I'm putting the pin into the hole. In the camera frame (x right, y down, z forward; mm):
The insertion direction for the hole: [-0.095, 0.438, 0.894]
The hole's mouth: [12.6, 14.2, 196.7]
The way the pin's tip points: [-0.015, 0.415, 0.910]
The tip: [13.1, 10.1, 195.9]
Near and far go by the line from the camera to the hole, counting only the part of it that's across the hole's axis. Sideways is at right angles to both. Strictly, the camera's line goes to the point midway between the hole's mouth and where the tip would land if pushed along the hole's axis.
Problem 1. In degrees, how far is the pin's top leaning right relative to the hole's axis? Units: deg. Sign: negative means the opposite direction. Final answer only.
-3.7
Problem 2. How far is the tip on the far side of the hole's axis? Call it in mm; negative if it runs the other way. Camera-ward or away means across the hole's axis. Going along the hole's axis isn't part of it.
3.2
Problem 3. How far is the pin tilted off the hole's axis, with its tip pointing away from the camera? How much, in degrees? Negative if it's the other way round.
3.2
